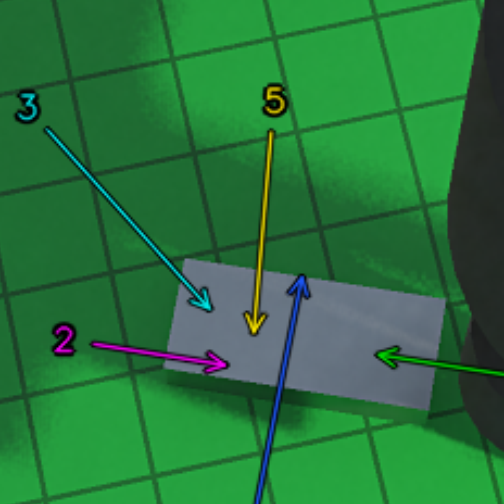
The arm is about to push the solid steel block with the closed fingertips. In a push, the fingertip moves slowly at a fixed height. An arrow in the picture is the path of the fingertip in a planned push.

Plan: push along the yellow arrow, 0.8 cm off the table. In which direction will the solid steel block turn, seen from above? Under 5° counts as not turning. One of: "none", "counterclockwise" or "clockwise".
counterclockwise
